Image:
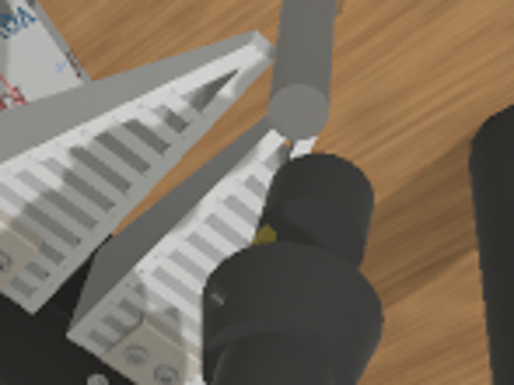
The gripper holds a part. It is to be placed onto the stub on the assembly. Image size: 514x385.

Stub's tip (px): (298, 113)
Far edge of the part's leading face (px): (317, 240)
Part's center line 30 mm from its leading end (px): (284, 340)
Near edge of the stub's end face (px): (300, 84)
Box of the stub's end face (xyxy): [267, 84, 329, 140]
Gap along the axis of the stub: 25.0 mm
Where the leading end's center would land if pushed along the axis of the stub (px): (326, 107)
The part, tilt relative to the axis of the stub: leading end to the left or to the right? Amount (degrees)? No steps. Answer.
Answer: Right, 6.5°
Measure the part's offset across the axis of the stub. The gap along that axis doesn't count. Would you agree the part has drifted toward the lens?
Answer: Yes
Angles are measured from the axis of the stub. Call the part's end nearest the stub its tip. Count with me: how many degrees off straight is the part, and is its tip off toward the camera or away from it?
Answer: 2.5 degrees, toward the camera.
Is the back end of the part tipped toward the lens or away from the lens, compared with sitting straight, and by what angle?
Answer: Away from the lens, 2.5°
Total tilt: 6.9°
